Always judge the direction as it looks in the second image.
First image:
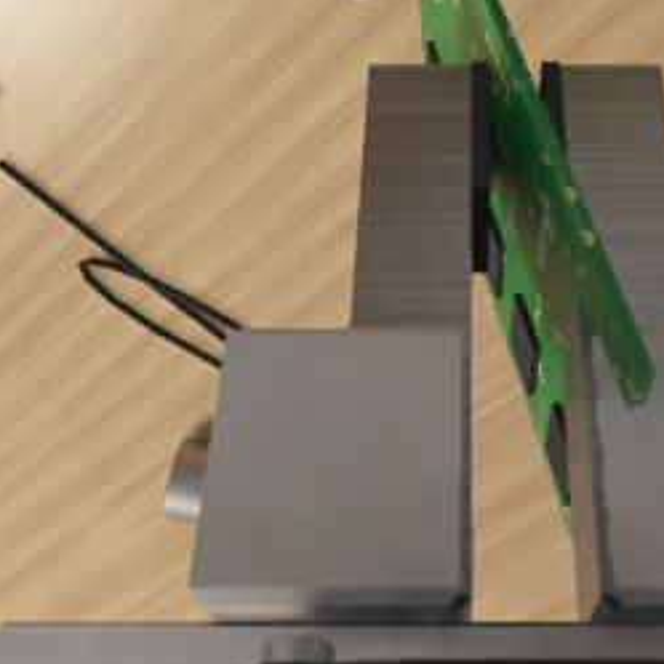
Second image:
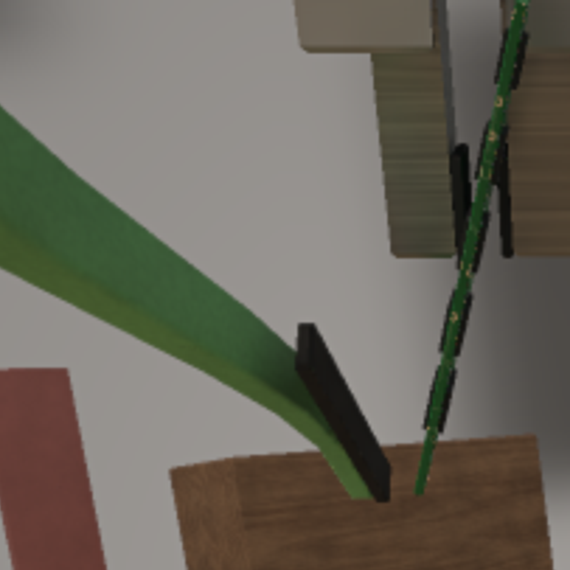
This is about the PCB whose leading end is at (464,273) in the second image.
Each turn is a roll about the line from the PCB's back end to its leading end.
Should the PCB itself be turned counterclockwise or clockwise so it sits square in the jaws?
Counterclockwise
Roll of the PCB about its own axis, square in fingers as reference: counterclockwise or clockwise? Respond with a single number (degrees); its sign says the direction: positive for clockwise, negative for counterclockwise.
16
